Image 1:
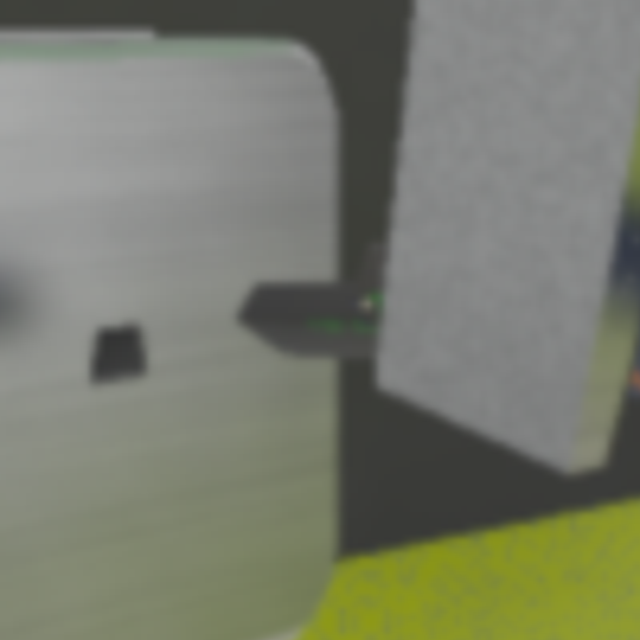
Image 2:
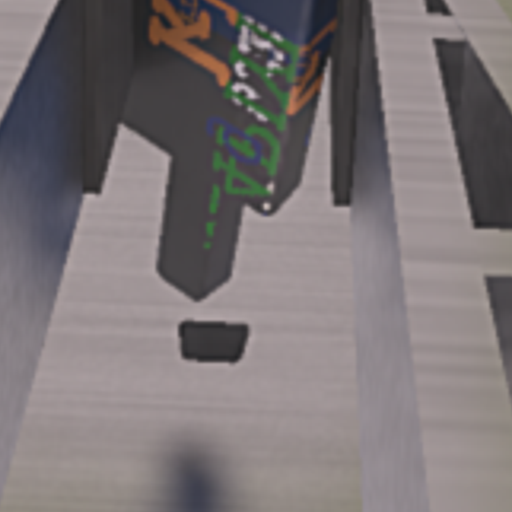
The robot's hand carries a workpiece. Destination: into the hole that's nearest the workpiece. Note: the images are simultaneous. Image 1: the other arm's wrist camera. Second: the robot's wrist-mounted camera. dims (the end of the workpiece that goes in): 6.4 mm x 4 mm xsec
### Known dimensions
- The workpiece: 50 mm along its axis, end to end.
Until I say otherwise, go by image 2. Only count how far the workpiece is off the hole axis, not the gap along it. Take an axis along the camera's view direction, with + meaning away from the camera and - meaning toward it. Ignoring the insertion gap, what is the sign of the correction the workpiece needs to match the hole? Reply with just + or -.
+
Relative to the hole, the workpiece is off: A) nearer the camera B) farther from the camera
A
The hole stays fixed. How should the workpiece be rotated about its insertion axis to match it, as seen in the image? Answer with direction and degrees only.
counterclockwise 32 degrees
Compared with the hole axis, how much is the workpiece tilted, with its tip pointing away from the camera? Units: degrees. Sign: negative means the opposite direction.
+4
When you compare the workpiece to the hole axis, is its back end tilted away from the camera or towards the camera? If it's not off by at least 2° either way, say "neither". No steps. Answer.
Towards
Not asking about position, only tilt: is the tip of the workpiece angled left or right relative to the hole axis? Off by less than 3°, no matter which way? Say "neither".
Left
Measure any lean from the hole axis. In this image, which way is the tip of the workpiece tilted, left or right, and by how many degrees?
Left, 5 degrees
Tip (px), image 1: [262, 316]
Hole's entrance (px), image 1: [118, 353]
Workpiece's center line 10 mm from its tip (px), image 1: [354, 317]
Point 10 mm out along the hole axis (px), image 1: [213, 363]
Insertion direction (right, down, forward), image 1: [-0.81, 0.04, 0.59]
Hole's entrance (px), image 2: [212, 341]
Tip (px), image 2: [189, 277]
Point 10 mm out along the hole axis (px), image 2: [213, 270]
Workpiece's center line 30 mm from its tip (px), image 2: [226, 34]
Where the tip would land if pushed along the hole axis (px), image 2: [189, 374]
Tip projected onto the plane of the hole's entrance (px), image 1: [134, 305]
